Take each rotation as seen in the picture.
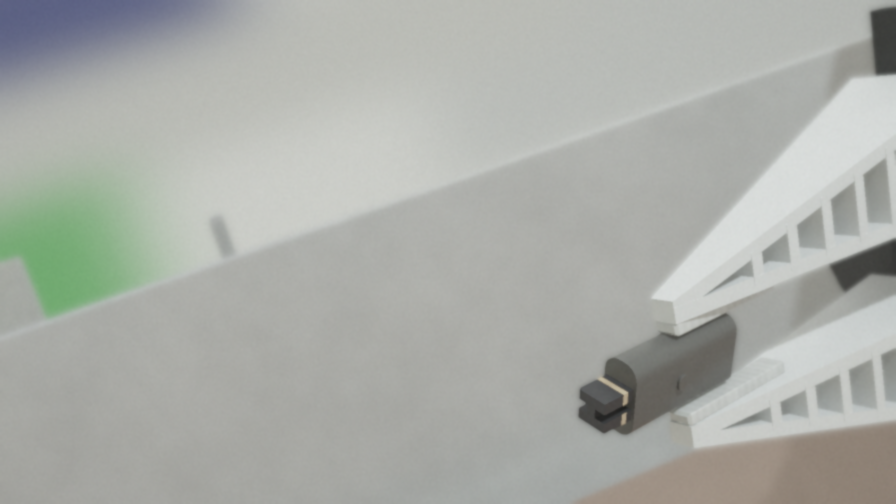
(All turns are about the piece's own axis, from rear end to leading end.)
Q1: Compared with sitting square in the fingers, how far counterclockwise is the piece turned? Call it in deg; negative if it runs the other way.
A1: -17
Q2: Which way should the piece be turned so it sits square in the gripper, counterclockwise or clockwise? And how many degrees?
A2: 17° counterclockwise
